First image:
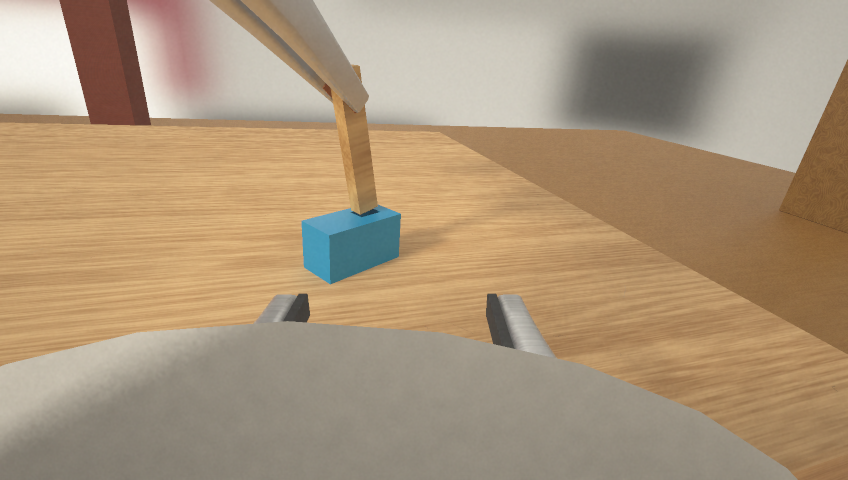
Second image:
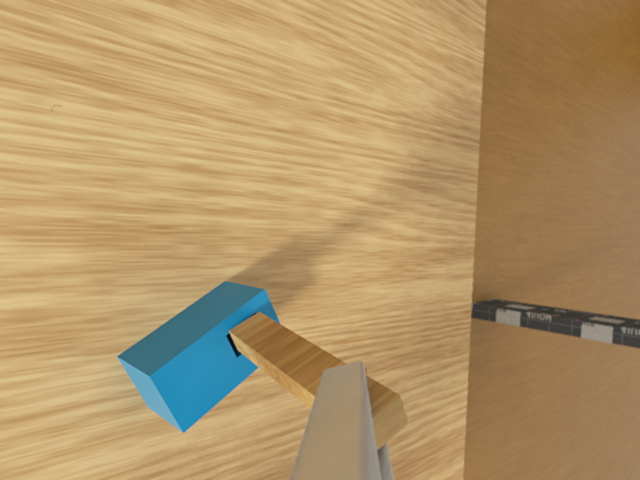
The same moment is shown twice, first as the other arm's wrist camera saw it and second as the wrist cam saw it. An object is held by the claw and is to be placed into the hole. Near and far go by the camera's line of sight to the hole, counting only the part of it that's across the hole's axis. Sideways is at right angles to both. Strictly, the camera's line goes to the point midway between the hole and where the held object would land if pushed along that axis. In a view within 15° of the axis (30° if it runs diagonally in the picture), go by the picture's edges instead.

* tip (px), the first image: [364, 208]
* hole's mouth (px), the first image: [365, 212]
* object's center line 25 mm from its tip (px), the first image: [359, 172]
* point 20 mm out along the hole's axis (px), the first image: [366, 181]
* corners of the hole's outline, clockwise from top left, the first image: [350, 212], [369, 207], [380, 211], [361, 217]
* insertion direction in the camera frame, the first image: [-0.07, 0.91, 0.41]
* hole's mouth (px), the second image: [246, 334]
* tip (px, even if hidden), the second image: [248, 330]
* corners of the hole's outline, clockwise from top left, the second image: [225, 335], [256, 312], [266, 333], [237, 357]
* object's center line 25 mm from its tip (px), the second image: [277, 350]
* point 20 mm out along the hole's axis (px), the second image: [276, 345]
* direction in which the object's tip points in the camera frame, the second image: [-0.54, -0.13, 0.83]
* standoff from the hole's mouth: 1.4 mm
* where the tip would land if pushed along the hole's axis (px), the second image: [246, 329]
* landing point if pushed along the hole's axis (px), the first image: [364, 210]

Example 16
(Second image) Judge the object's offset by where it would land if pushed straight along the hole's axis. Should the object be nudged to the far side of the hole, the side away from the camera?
Yes

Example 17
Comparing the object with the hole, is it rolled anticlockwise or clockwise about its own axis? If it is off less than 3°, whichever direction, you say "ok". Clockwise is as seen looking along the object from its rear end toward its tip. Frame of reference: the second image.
ok

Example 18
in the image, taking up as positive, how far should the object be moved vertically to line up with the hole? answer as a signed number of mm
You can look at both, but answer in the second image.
-1.8 mm

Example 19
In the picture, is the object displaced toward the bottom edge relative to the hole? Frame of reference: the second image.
No

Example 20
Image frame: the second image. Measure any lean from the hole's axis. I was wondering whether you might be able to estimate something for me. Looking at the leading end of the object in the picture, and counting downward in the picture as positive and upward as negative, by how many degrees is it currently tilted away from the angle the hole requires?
-8°

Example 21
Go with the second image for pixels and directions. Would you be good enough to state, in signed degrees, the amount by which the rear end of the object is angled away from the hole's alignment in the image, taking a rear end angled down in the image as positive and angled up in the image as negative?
+8°

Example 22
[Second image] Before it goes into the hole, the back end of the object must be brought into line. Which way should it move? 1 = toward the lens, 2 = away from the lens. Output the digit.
2

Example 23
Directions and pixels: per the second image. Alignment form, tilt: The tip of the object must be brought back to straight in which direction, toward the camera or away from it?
The tip must be brought back 7° toward the camera.

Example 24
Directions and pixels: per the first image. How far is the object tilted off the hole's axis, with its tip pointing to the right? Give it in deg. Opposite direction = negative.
+8

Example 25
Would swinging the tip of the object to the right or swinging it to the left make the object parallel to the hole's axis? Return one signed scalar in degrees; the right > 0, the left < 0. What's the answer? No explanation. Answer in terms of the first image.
-8

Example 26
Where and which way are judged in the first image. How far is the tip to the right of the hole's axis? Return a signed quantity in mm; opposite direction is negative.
-0.7

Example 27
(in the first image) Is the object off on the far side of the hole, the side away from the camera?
Yes

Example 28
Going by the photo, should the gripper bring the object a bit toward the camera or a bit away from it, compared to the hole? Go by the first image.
A bit toward the camera, 1.9 mm.
